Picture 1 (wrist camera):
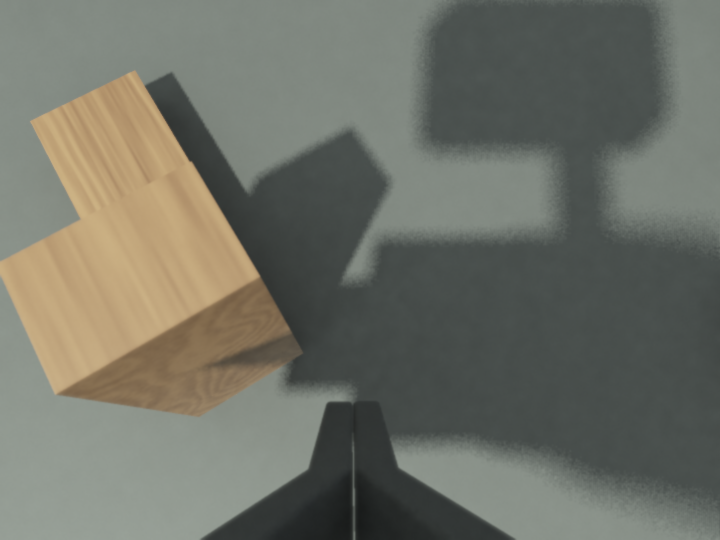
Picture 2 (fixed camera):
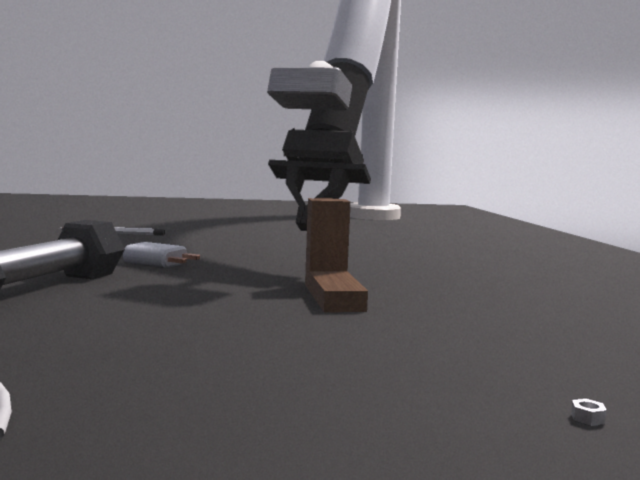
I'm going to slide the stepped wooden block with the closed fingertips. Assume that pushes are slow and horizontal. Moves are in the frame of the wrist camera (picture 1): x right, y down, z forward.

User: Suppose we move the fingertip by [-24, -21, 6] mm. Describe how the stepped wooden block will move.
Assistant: It slides along with almost no turn.
